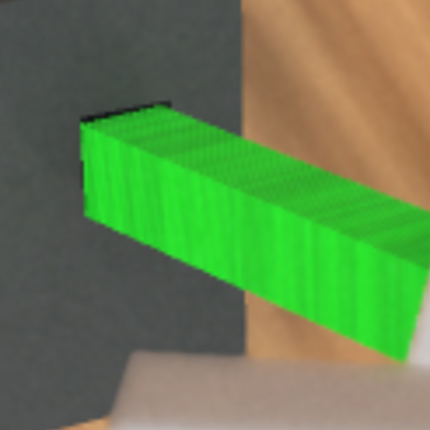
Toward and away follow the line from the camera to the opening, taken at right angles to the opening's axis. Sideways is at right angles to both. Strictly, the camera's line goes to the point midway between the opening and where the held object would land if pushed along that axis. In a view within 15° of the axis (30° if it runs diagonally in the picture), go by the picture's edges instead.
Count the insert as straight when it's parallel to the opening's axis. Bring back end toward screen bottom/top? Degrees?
Toward screen bottom, 8.5°
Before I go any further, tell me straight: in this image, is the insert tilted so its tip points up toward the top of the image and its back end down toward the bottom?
No
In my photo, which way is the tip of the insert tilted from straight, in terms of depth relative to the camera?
Toward the camera
